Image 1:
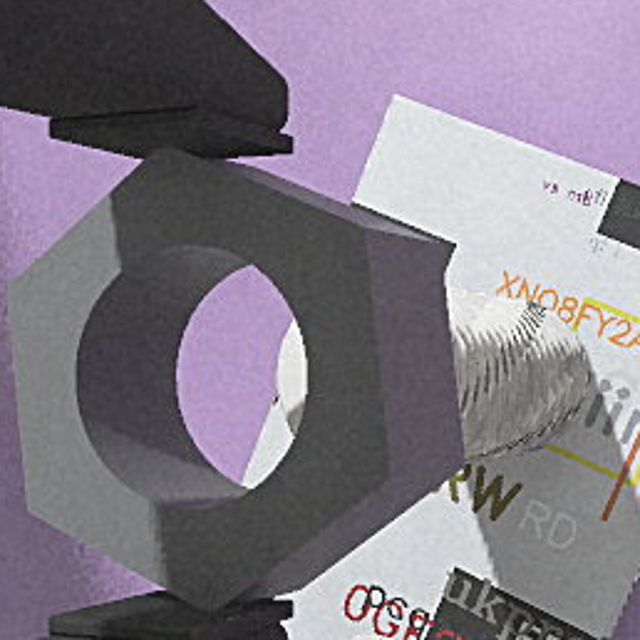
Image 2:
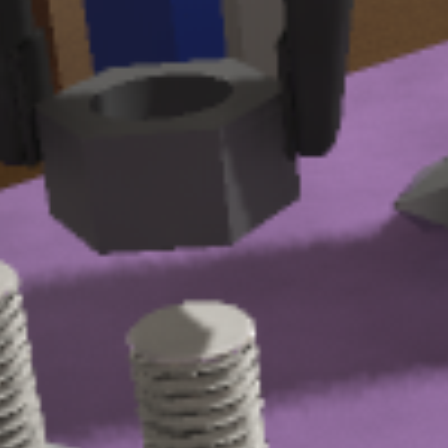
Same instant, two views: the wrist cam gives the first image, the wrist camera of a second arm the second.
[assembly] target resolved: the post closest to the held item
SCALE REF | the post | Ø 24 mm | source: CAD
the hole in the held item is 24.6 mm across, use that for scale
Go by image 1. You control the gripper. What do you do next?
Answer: It's lined up and straight, so guide it straight on.
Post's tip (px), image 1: x=363, y=377
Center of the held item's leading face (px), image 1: x=279, y=377
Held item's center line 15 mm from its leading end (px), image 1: x=213, y=377
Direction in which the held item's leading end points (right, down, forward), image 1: [0.47, 0.00, 0.89]
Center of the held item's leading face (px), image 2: x=174, y=207
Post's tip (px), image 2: x=189, y=328
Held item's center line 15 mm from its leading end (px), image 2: x=164, y=126
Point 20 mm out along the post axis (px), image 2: x=177, y=226
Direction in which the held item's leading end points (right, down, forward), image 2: [0.09, 0.90, 0.44]
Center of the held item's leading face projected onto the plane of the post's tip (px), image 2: x=190, y=328
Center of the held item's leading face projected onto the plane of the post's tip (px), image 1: x=364, y=376
